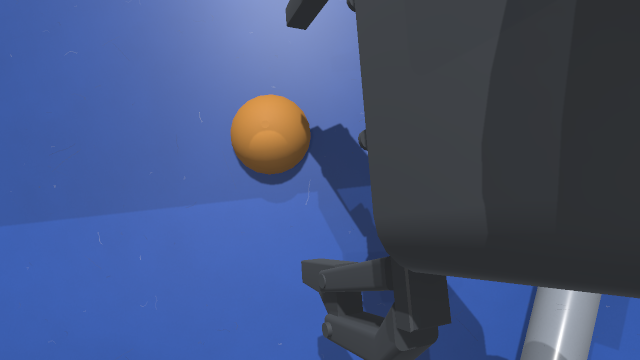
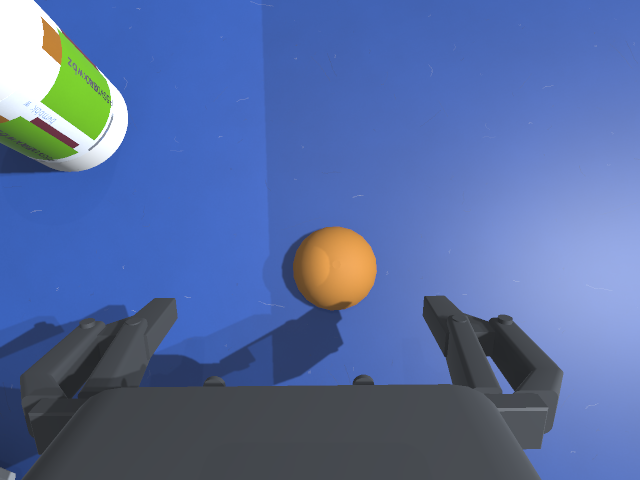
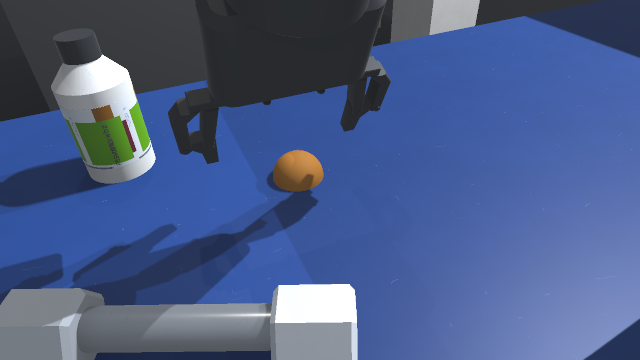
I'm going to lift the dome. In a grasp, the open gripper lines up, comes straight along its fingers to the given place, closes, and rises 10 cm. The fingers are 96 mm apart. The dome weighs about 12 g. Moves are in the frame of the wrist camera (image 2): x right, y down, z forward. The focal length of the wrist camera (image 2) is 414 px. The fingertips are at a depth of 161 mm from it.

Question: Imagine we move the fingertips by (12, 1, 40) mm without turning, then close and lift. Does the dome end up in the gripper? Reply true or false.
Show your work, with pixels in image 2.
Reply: Open fingertips: (230, 297) and (427, 296)
Their height above the table: 11 mm
Way in: clear.
The fingers overlap it by 5 mm from their tips.
They meet a corner or a slope.
That's too steep for friction to hold.
Answer: false

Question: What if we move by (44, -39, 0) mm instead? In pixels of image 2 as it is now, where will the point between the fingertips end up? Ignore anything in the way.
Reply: (412, 207)

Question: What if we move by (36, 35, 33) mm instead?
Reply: (379, 371)

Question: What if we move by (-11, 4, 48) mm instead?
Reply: (283, 299)

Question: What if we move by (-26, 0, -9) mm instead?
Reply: (228, 311)
